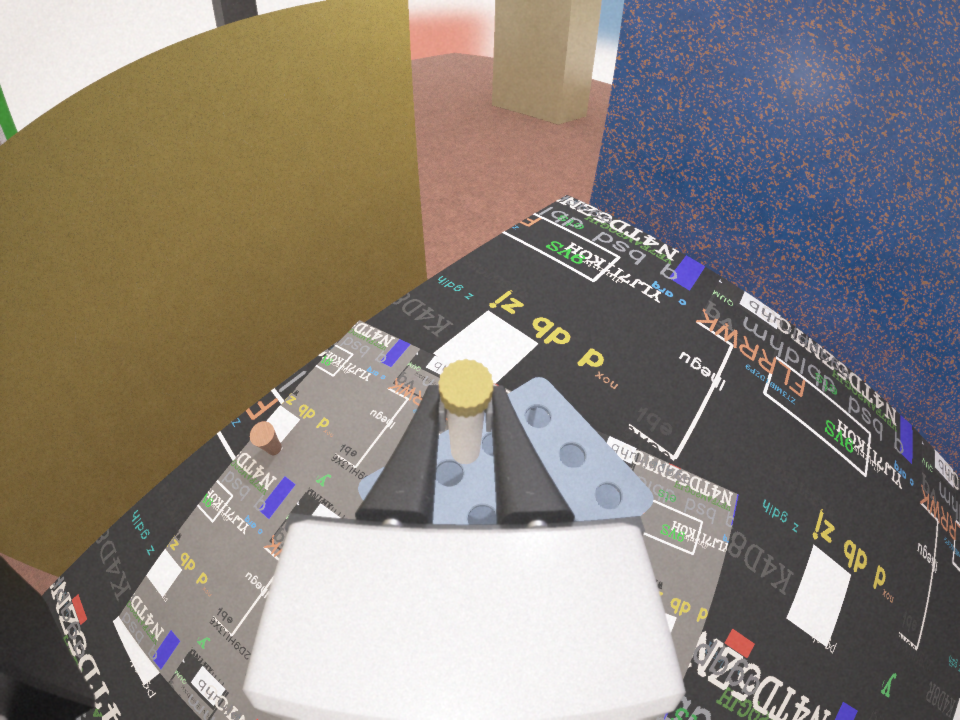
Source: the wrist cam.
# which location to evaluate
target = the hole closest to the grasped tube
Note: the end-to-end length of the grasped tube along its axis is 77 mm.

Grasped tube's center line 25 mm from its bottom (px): (465, 434)
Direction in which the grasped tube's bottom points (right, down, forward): [-0.02, 0.50, 0.87]
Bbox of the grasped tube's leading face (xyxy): [452, 438, 478, 463]
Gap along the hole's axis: 41.5 mm
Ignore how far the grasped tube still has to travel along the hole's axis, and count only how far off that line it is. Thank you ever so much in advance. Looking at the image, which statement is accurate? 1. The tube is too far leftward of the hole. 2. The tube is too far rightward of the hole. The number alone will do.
2
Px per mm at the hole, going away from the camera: 1.5
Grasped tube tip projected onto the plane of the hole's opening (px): (465, 479)
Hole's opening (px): (449, 472)
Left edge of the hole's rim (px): (434, 473)
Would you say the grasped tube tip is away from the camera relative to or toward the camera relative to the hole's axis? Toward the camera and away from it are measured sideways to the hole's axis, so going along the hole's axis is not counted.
Toward
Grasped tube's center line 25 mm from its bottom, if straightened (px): (465, 427)
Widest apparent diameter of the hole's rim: 28 px
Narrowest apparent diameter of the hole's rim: 26 px
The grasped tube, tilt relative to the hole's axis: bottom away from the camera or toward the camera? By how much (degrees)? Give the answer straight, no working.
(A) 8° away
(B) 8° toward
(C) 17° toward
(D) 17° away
A
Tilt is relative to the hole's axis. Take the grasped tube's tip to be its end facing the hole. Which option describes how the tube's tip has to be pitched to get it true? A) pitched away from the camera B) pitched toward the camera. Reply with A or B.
B
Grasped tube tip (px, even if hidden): (465, 450)
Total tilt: 8°
